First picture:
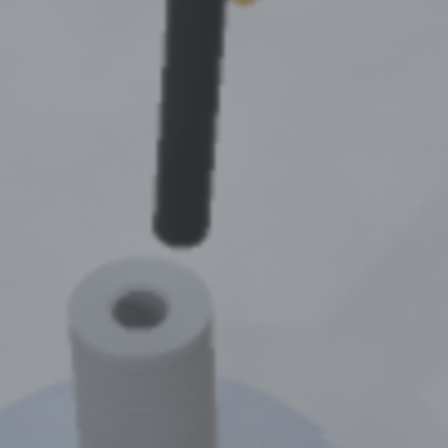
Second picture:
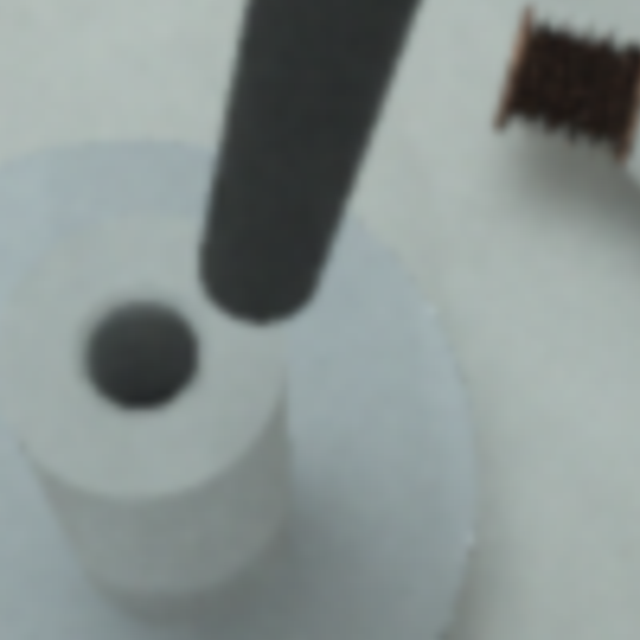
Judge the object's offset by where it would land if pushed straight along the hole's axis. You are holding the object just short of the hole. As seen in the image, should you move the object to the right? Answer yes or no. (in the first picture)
No
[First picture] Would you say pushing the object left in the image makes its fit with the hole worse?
No
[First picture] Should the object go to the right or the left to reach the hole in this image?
The left
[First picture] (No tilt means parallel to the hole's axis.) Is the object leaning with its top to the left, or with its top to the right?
Top to the right
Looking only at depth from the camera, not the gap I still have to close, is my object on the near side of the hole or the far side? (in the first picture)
It's on the near side.
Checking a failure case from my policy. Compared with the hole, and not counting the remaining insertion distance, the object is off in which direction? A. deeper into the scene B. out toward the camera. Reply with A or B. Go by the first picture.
B
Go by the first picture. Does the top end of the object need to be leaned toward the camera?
No
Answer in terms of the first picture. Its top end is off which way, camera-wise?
Toward the camera.
